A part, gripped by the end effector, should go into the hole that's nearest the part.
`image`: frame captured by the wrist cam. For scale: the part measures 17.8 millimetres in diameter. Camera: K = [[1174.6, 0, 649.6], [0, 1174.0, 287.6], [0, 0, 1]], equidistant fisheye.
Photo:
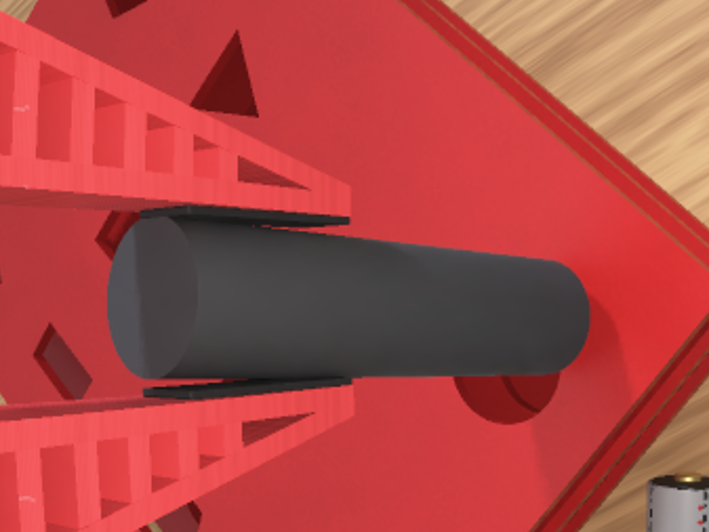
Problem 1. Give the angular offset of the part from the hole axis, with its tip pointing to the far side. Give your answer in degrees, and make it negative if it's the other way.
-11
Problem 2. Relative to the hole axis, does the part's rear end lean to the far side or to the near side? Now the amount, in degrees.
11 degrees to the far side
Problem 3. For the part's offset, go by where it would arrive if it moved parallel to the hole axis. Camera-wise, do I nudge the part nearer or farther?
farther
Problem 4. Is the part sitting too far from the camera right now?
No
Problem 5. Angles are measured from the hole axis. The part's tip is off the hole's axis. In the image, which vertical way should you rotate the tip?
Up
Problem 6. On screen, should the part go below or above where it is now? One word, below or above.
below
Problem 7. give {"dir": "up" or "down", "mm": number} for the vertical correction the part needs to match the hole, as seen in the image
{"dir": "down", "mm": 6.8}
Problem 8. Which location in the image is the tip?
(542, 317)
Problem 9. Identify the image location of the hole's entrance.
(504, 363)
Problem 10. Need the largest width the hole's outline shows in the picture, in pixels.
123
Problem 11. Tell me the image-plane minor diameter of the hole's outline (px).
109
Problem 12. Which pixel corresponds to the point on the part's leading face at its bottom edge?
(545, 374)
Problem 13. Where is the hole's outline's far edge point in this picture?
(451, 366)
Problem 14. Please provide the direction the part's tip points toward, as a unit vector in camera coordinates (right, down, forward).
[0.52, 0.05, 0.86]
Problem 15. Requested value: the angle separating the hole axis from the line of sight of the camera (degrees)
27
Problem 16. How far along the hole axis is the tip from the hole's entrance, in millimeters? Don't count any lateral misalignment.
4.5 mm
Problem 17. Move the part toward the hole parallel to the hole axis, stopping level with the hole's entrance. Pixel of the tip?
(554, 316)
